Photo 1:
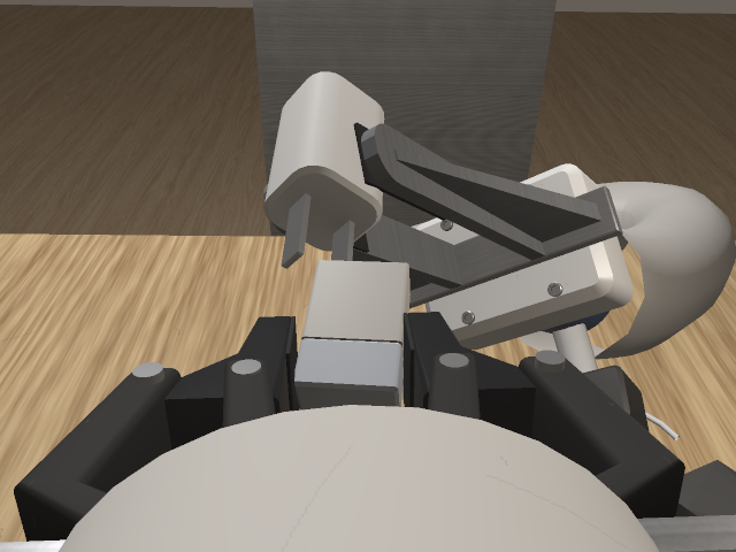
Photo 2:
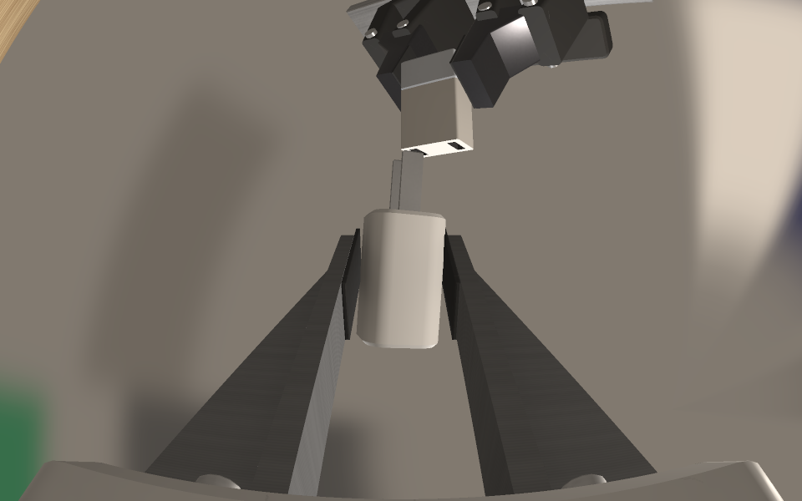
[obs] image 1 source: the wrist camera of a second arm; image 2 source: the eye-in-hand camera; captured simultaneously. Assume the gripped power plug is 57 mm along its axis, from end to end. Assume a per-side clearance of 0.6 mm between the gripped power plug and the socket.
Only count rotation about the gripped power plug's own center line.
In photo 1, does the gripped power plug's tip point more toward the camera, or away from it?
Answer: Toward
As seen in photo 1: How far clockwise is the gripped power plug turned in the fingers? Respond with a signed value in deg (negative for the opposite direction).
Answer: -14
